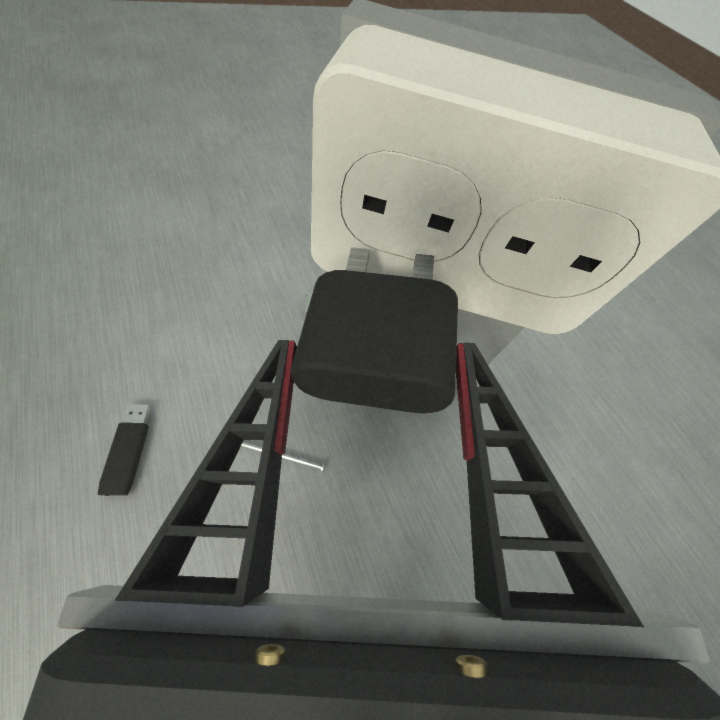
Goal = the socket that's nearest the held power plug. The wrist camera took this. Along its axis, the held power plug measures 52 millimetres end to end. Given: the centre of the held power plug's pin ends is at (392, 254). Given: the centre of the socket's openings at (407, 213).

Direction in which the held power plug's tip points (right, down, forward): [0.16, -0.87, 0.47]
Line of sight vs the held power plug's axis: 45°
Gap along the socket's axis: 5.5 mm
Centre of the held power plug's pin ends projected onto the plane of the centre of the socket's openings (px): (394, 244)
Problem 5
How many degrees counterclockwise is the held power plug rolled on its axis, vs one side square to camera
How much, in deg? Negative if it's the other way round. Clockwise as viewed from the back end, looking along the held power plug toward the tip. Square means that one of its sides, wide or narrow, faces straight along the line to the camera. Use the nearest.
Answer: 3
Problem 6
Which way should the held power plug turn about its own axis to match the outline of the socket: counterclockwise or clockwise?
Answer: Clockwise
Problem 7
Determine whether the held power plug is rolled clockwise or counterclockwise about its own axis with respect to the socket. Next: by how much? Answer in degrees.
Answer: 9° counterclockwise
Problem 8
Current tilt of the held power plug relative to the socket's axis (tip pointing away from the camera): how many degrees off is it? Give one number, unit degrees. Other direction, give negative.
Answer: -2
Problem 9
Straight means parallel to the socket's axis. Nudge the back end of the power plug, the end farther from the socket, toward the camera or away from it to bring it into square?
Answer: Toward the camera
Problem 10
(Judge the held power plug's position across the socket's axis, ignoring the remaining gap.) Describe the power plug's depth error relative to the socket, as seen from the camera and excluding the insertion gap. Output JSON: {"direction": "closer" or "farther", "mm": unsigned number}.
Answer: {"direction": "farther", "mm": 12.8}
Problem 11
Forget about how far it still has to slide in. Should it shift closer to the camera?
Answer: Yes
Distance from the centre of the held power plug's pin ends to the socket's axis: 12.9 mm
